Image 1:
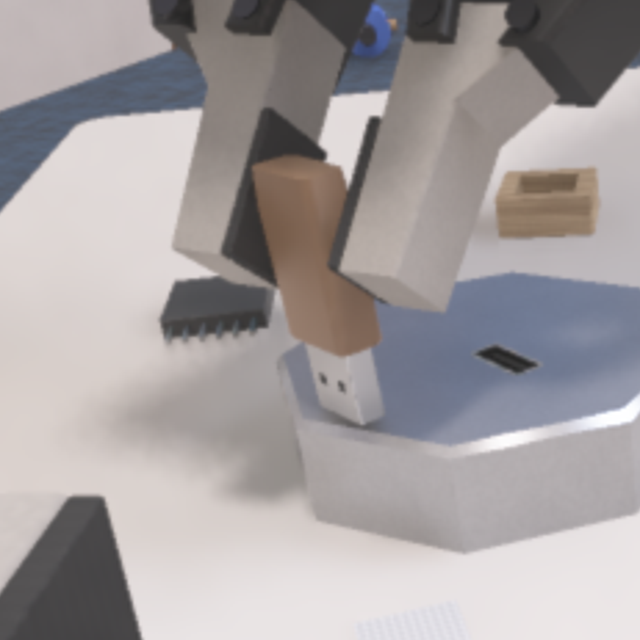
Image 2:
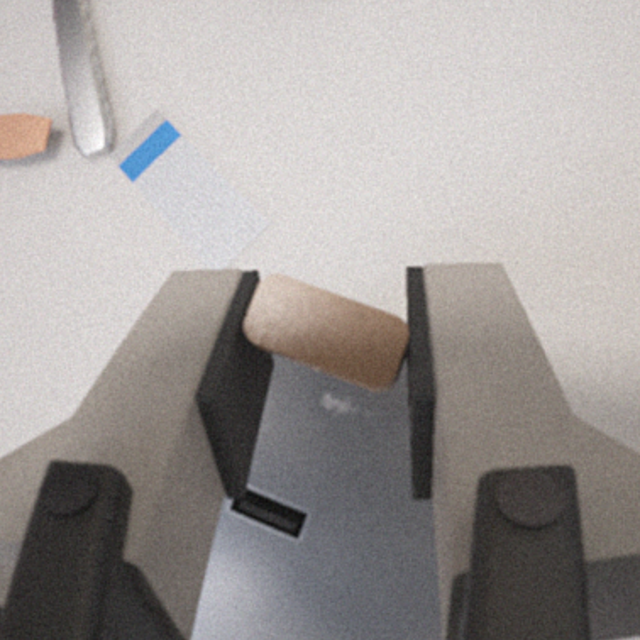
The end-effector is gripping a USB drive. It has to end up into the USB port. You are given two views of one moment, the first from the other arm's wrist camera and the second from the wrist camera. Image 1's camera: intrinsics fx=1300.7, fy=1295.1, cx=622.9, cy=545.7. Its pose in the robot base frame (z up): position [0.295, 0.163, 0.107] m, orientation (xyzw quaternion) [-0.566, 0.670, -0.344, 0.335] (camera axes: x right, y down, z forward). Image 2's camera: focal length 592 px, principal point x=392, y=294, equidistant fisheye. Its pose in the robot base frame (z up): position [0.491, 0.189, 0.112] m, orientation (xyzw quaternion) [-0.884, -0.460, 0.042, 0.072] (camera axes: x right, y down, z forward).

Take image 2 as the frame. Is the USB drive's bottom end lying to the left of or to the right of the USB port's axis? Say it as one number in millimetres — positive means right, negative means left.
+12
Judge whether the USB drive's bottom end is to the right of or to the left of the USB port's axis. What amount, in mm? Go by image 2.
right, 12 mm
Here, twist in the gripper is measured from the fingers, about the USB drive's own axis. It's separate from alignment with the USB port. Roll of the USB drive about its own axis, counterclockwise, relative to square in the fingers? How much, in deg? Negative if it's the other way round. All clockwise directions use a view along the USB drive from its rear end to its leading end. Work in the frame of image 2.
-20.8
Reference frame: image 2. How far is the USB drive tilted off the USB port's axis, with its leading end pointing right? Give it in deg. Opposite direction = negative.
-2.7
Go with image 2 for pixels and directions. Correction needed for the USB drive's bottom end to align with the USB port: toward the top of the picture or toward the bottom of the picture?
down
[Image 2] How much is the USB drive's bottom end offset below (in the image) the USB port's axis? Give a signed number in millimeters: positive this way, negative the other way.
-26
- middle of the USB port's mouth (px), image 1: x=506, y=359
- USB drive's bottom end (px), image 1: x=352, y=411
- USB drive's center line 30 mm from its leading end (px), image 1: x=309, y=222
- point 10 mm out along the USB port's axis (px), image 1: x=499, y=302
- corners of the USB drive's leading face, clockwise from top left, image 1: x=320, y=406, x=344, y=396, x=386, y=415, x=361, y=426
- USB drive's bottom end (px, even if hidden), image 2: x=343, y=354
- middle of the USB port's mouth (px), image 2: x=268, y=512
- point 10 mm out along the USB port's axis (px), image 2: x=253, y=525
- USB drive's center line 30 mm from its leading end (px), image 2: x=330, y=337
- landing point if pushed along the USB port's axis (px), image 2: x=343, y=354
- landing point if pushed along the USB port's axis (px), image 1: x=353, y=413
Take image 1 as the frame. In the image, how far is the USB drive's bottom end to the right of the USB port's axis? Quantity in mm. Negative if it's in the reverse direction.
-25
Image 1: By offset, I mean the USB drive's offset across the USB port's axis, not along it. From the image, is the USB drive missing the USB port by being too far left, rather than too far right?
Yes
